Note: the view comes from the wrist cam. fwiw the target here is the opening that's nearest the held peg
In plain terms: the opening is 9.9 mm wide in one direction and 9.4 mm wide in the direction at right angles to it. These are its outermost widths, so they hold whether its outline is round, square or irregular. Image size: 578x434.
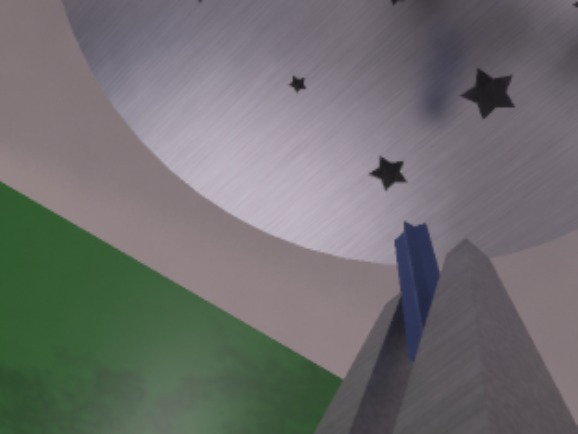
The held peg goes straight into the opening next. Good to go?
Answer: No. Tilt the held peg's rear end 6° left and 16° to the far side, pivoting on its tip. Twist it 4° clockwise, as seen from its rear end. Move the held peg 8.2 mm left and 4.0 mm to the far side. Then guide it straight in.
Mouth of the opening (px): [389, 173]
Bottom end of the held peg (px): [412, 236]
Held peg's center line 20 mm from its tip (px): [420, 273]
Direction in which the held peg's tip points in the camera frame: [-0.01, -0.12, 0.99]
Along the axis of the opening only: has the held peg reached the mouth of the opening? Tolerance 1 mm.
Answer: No
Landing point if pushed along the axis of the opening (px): [422, 166]
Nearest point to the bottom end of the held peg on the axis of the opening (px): [373, 243]
